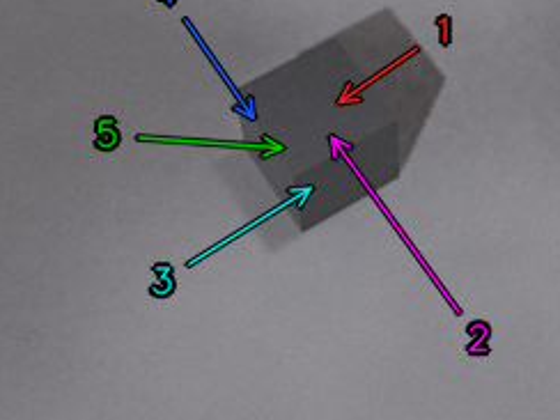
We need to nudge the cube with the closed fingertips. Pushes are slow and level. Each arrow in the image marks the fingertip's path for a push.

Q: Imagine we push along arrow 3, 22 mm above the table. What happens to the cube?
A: It slides, and turns counterclockwise by about 20° (seen from above).
